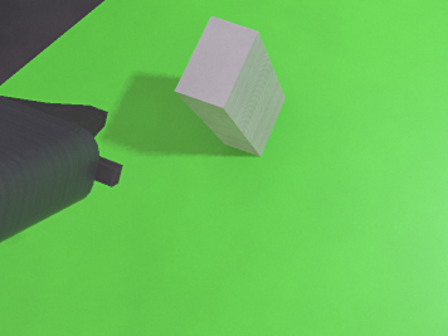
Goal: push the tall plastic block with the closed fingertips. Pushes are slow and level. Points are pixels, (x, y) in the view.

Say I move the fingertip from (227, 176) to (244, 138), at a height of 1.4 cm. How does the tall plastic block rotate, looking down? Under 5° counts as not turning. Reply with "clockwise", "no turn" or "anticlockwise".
no turn
